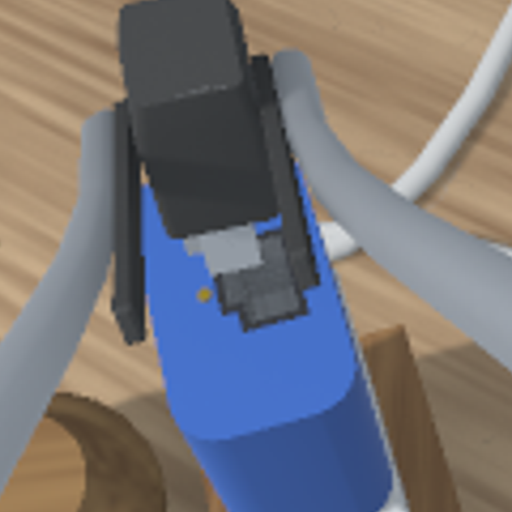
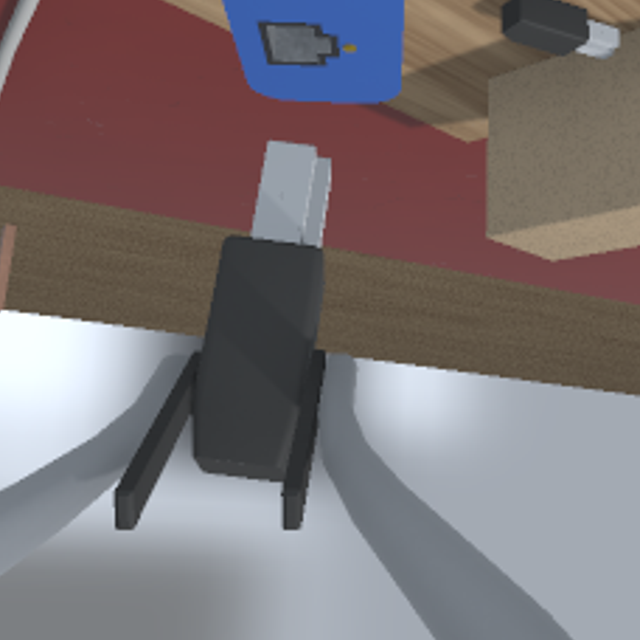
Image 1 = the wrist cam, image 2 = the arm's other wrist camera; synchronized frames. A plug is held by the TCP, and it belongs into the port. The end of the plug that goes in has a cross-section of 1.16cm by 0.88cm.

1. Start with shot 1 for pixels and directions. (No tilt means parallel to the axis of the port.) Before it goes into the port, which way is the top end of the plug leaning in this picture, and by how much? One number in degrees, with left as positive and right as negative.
-3.5°
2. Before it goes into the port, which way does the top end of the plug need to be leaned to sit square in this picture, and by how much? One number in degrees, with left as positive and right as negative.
3.5°
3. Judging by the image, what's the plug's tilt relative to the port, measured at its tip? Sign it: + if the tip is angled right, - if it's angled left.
-3.5°
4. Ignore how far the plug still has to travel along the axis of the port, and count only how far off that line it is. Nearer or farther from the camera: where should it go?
farther
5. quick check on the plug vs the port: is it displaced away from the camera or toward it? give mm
toward the camera, 2.9 mm
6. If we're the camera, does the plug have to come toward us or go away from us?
away from us
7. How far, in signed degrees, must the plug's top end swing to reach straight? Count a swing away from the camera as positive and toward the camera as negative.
+6.3°
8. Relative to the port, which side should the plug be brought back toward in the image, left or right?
Right
